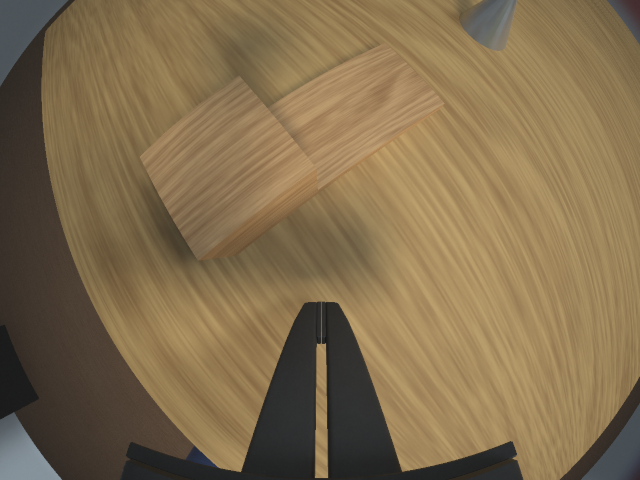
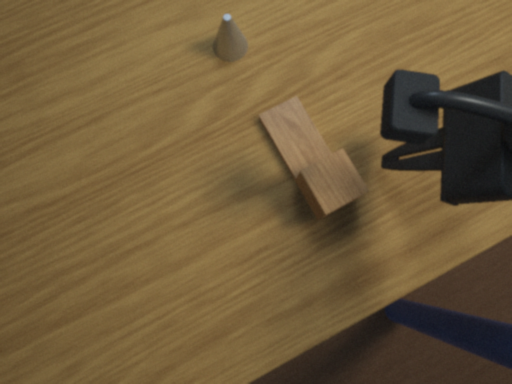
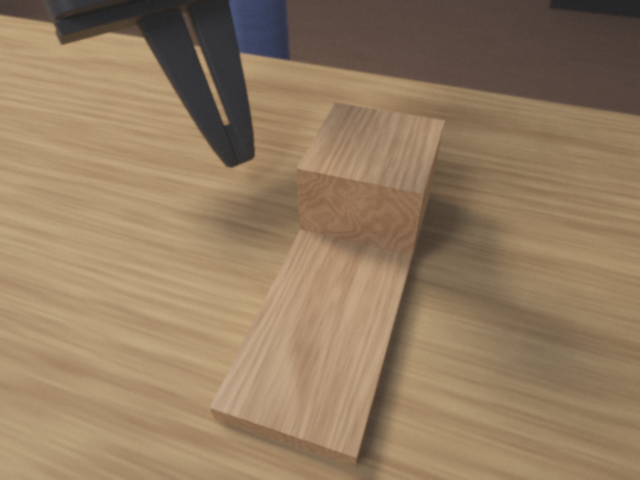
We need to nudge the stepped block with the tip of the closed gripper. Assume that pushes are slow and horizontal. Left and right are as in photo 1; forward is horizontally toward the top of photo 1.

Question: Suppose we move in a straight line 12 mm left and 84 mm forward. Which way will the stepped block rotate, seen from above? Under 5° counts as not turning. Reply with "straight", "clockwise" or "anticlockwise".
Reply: anticlockwise

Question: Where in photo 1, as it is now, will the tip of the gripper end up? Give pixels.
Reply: [297, 138]

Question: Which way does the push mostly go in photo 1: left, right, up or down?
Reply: up

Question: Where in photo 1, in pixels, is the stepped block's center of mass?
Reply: [269, 153]

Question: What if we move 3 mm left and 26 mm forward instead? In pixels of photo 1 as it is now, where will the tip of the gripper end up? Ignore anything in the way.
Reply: [314, 252]

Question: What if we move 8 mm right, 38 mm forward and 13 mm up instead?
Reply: [339, 224]
